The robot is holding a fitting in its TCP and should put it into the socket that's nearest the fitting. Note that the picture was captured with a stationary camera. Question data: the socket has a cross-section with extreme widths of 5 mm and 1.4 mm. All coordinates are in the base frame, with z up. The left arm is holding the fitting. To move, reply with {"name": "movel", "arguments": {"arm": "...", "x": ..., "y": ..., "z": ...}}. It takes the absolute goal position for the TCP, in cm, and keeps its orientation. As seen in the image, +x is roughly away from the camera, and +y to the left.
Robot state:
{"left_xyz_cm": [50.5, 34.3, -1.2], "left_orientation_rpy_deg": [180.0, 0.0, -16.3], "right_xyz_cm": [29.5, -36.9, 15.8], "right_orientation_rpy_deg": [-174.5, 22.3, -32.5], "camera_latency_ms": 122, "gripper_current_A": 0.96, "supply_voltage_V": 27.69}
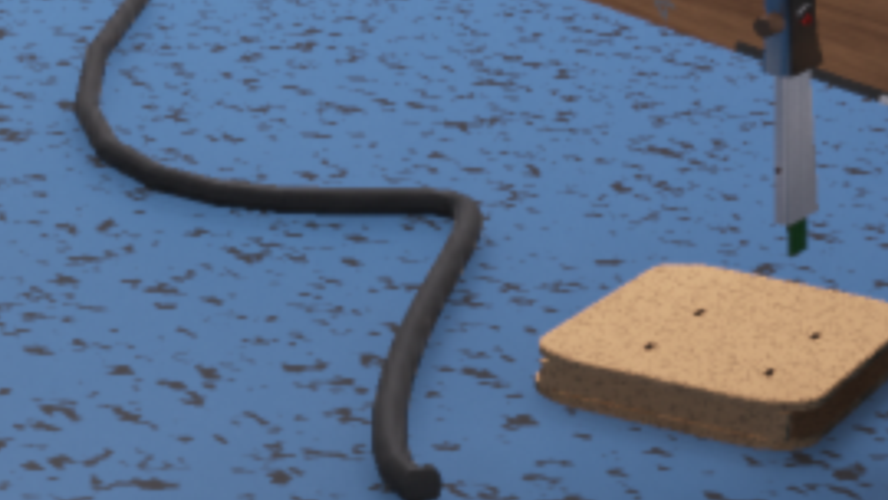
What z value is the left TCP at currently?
-1.2

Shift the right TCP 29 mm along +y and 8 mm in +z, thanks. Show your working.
Now at [29.5, -36.9, 15.8]
Move by [0.0, 2.9, 0.8]
x: 29.5 + 0.0 = 29.5
y: -36.9 + 2.9 = -34.0
z: 15.8 + 0.8 = 16.6
Answer: {"name": "movel", "arguments": {"arm": "right", "x": 29.5, "y": -34.0, "z": 16.6}}
